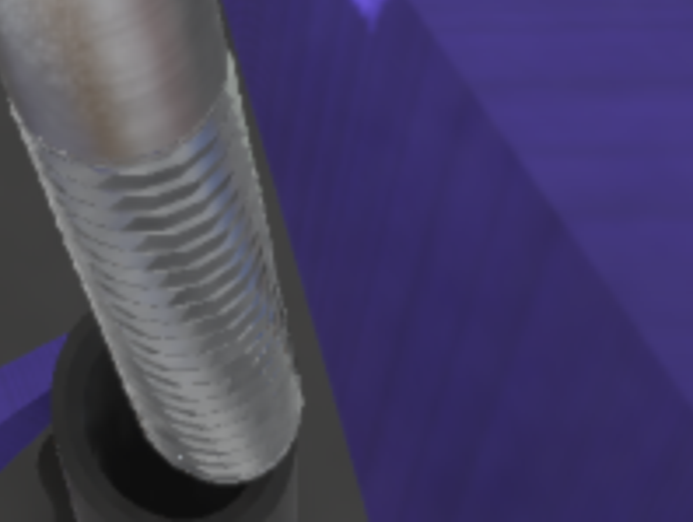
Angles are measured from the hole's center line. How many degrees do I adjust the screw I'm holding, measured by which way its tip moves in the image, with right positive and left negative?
-5°
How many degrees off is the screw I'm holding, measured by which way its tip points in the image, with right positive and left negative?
5°
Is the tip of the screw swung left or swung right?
It's swung right.
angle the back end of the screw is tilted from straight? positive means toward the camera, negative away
+2°
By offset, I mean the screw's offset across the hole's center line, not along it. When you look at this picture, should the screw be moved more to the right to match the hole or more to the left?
left
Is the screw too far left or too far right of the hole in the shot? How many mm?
Right, 5.7 mm
